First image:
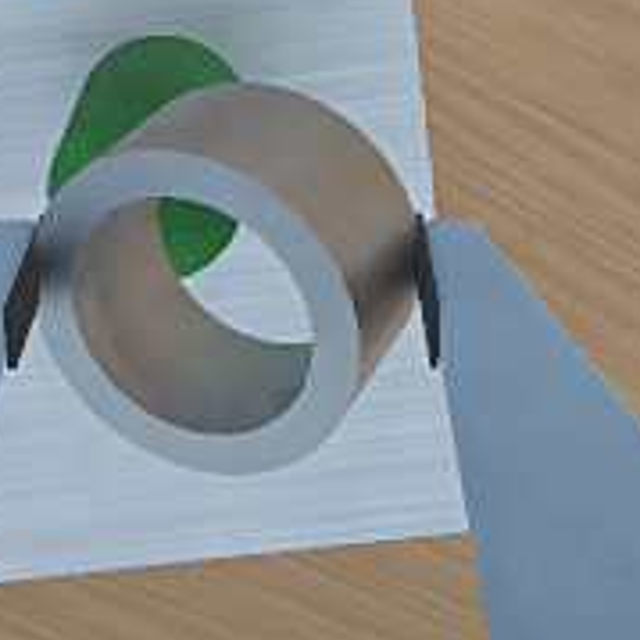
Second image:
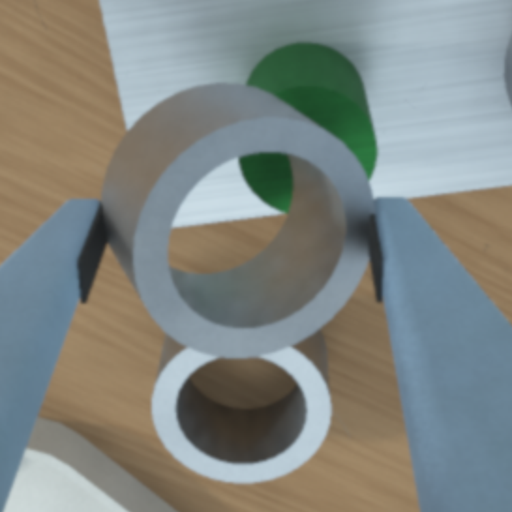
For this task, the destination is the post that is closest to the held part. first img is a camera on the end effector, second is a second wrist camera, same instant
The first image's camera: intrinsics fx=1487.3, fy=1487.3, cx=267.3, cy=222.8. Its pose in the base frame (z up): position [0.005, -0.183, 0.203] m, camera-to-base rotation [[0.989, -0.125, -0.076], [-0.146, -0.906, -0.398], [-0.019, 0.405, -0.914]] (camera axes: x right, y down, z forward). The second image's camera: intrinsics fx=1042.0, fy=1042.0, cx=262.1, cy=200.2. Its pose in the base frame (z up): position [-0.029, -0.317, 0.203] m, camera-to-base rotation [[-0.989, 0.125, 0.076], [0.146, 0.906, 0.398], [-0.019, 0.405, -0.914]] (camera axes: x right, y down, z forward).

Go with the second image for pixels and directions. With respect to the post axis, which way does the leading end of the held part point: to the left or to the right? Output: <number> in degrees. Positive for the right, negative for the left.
-21.9
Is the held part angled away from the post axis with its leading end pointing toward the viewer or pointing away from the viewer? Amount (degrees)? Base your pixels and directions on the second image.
away, 3.7°
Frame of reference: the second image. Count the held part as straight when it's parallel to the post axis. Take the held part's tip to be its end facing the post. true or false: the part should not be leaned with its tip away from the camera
true
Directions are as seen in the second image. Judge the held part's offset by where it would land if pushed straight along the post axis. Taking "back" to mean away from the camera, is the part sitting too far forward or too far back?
too far back
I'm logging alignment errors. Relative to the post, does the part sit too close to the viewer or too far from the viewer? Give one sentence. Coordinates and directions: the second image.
It sits too far from the viewer.
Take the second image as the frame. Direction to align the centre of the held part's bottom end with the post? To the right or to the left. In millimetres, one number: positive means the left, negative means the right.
-15.2
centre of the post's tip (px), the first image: [145, 195]
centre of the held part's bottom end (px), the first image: [266, 236]
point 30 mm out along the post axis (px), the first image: [118, 305]
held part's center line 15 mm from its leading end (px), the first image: [210, 296]
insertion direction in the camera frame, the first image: [0.02, -0.41, 0.91]
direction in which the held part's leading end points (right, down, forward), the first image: [0.39, -0.41, 0.82]
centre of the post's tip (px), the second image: [307, 153]
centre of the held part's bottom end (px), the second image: [214, 195]
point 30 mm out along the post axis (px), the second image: [311, 226]
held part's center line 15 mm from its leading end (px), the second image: [246, 228]
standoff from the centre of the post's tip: 15.4 mm
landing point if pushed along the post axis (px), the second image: [220, 160]
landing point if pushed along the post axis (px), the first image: [268, 185]
